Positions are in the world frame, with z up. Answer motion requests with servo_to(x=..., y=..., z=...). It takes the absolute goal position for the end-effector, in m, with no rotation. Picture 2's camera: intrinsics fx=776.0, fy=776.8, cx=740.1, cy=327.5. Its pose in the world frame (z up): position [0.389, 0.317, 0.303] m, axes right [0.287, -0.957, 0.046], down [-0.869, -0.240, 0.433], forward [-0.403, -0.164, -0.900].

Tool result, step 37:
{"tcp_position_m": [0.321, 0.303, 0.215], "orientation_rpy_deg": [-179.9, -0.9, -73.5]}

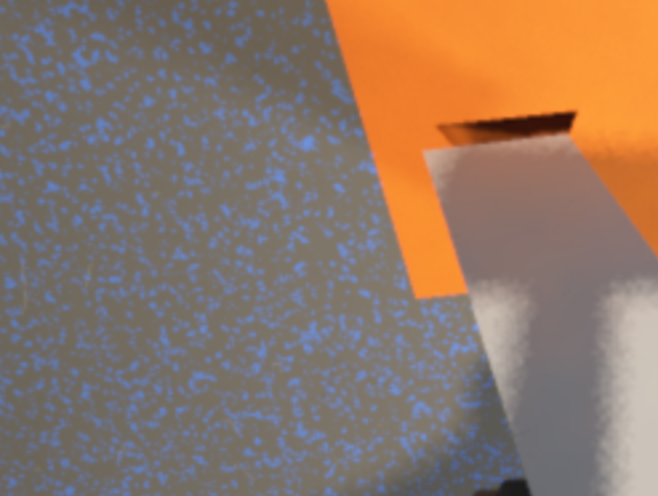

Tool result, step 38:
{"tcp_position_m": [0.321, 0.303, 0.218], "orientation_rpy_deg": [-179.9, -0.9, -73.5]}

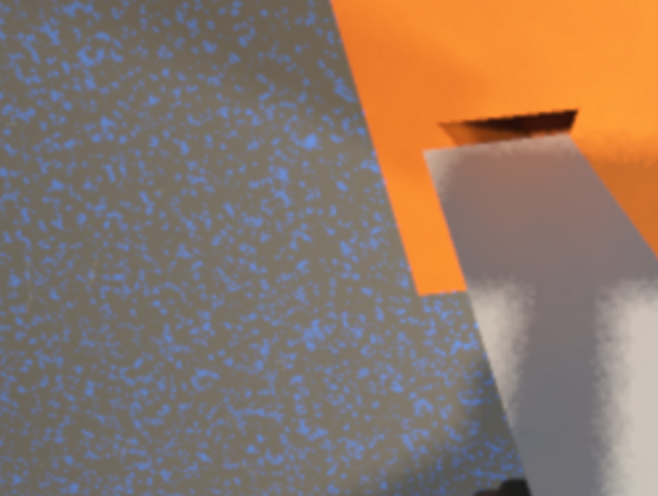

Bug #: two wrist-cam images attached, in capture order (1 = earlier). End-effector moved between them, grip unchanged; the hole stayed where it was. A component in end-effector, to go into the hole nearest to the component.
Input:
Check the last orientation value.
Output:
[-179.9, -0.9, -73.5]

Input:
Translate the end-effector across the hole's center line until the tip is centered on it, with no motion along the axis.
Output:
servo_to(x=0.323, y=0.303, z=0.218)
